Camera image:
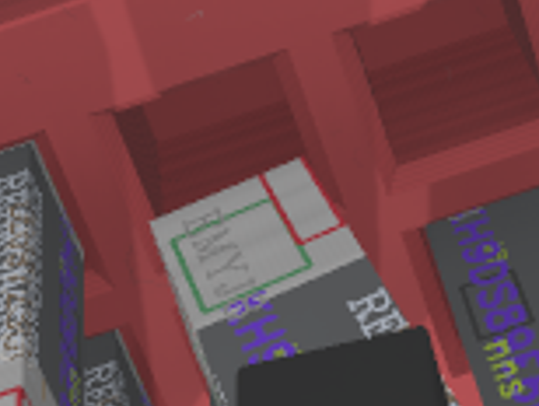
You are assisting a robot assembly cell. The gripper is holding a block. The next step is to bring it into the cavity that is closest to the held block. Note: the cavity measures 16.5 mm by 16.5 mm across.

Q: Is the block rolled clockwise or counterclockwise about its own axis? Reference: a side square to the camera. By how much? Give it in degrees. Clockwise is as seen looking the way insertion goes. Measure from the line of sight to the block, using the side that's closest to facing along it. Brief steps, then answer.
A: Across its tip, its midline runs from x=178, y=277 to x=311, y=220
Square to the camera, that would run from x=181, y=285 to x=308, y=213
So it's rolled about 7° clockwise
Final answer: 7° clockwise

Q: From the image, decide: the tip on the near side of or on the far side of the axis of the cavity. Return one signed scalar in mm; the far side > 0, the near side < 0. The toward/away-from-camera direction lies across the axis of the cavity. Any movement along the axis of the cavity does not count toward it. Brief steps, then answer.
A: Tip at x=245, y=248, cavity at x=220, y=164
Gap along the axis ≈ 9.2 mm
Pushed straight in, it lands at x=235, y=189
Its miss has a component of 27.3 px to the far side
Scale that way ≈ 8.55 px/mm
Offset = 27.3 / 8.55 = 3.2 mm
Final answer: 3.2

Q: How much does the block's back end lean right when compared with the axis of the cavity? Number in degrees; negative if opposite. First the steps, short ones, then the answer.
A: Tip at x=245, y=248
10 mm back along its center line: x=278, y=313
If it were straight, that would be at x=257, y=321
The difference has a component of 22.6 px right
At about 11.43 px/mm, that's 22.6 / 11.43 = 2.0 mm
Its back end leans asin(2.0 / 10) = 12° that way, so its tip points left
Final answer: 12

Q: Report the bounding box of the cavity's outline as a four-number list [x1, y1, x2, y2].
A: [112, 69, 324, 255]

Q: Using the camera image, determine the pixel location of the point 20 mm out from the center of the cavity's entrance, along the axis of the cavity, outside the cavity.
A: x=240, y=301

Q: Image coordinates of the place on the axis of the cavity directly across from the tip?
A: x=229, y=222
